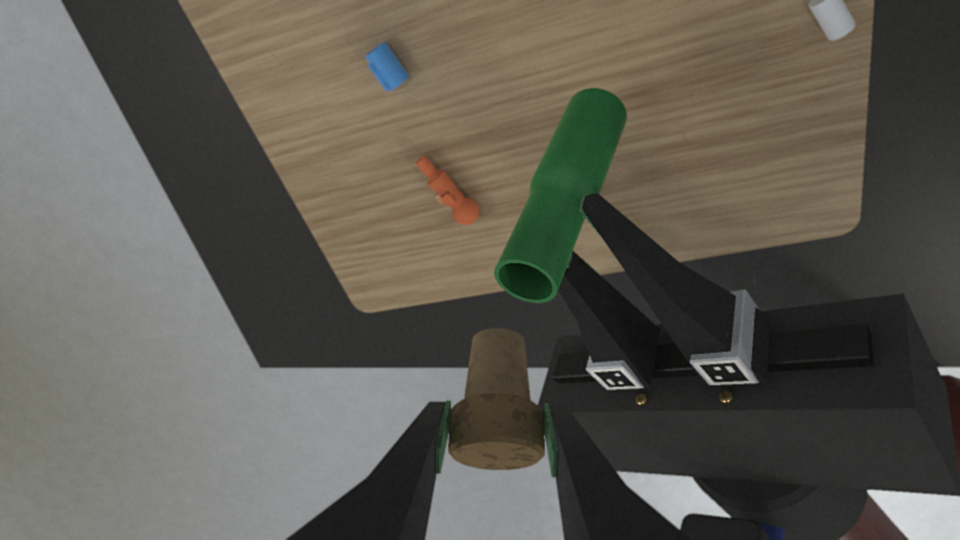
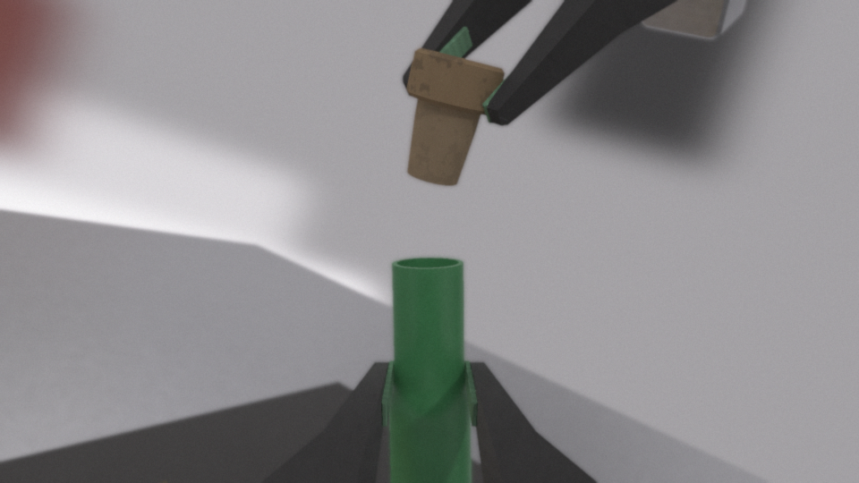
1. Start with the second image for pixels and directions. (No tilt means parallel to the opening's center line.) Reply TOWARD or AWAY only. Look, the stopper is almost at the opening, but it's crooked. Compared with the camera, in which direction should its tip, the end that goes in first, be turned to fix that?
TOWARD

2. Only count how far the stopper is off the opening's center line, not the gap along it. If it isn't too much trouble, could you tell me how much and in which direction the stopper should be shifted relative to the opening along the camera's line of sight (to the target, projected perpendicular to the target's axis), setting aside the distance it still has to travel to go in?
1.7 mm toward the camera

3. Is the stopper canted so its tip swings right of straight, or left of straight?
Left

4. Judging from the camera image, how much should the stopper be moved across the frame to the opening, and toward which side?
1.5 mm toward the left

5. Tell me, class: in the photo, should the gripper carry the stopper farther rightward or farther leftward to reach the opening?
It should carry it farther leftward.

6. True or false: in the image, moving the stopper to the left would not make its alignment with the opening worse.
True
